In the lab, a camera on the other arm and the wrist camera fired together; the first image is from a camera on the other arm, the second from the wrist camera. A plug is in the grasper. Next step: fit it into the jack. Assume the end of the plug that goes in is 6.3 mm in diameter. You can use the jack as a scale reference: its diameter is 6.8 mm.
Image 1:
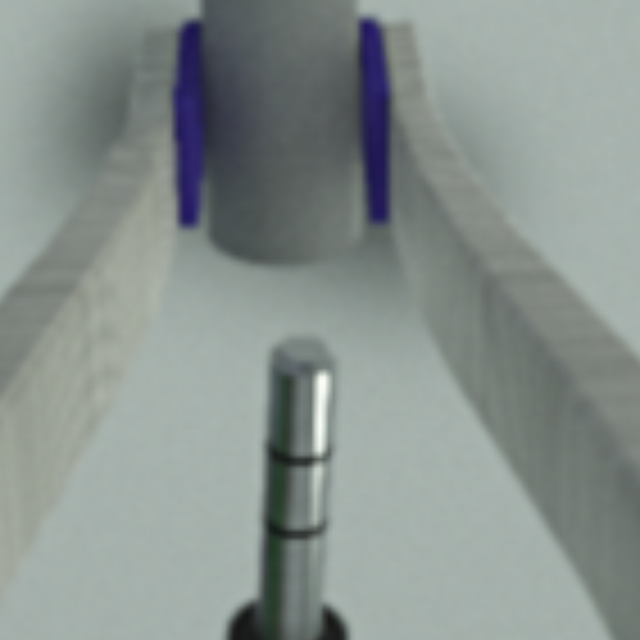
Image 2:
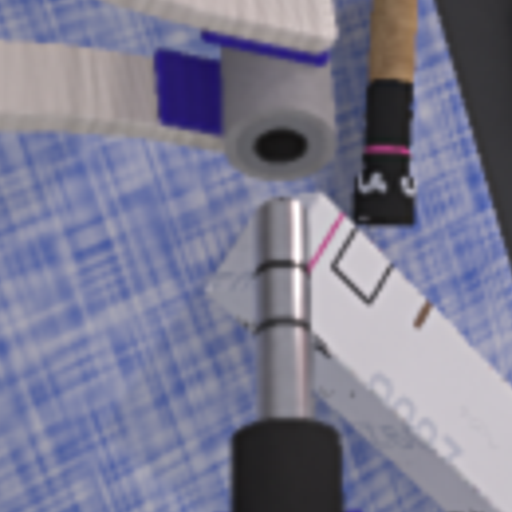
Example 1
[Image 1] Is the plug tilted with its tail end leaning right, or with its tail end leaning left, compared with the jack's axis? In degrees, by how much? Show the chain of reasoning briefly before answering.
Leading end at (304, 347)
20 mm back along its center line: (293, 541)
If it were straight, that would be at (306, 541)
The difference has a component of 13.6 px left
At about 10.63 px/mm, that's 13.6 / 10.63 = 1.3 mm
Its tail end leans asin(1.3 / 20) = 4° that way, so its leading end points right
Answer: left, 4 deg

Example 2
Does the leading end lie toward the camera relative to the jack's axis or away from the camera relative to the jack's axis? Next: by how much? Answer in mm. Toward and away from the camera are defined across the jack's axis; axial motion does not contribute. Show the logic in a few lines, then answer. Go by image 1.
Image 1: leading end at (304, 347), jack at (283, 229)
Image 2: leading end at (280, 208), jack at (280, 146)
Let g be the gap along the axis, d the offset away from image 1's camera, and s the offset to the right in image 1
s ≈ 1.7 mm
In image 1 it looks 10.4 mm out along the axis: 0.89 g - 0.45 d = 10.4
In image 2 it looks -0.4 mm across the axis (right is positive): 0.91 d + 0.41 s = -0.4
Solving: g = 11.1 mm, d = -1.2 mm
Answer: toward, 1.2 mm

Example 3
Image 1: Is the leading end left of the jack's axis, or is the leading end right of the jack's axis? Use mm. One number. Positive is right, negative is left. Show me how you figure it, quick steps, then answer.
Leading end at (304, 347), jack at (283, 229)
Gap along the axis ≈ 11.1 mm
Pushed straight in, it lands at (302, 235)
Its miss has a component of 18.4 px right
Scale that way ≈ 11.06 px/mm
Offset = 18.4 / 11.06 = 1.7 mm
Answer: 1.7
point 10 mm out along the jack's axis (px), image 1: (285, 330)
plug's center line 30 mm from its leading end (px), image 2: (285, 440)
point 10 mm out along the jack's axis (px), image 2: (284, 211)
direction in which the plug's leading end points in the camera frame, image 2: [-0.03, -0.88, 0.48]
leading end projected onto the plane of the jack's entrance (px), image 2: (276, 135)
